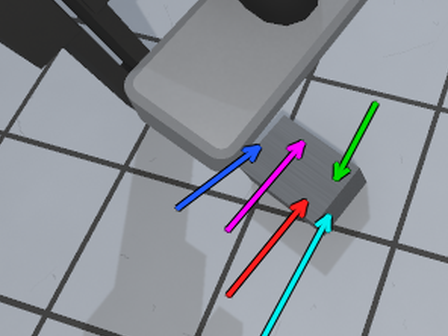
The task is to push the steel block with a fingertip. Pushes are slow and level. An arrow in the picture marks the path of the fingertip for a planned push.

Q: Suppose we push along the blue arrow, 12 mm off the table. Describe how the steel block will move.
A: It slides, and turns clockwise by about 40° (seen from above).
